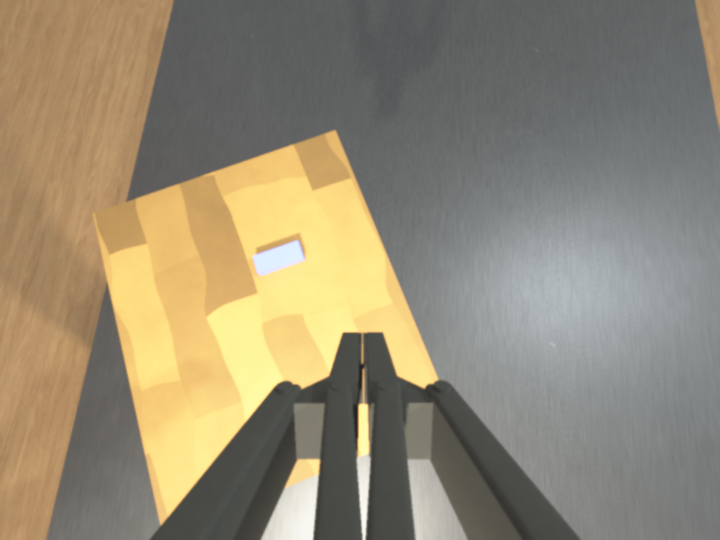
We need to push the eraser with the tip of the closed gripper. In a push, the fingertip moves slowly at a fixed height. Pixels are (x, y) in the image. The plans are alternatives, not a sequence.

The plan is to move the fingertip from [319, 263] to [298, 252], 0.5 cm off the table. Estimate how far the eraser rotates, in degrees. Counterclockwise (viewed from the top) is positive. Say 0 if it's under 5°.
16

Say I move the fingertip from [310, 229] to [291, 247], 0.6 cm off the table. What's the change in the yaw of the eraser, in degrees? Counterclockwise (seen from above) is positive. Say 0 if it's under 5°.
0

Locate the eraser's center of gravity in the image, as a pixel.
[279, 258]

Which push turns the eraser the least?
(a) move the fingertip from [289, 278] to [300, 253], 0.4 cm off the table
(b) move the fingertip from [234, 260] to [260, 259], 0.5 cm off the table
(b)

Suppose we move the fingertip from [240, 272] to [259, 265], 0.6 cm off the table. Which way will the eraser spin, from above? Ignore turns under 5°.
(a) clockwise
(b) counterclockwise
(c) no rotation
c
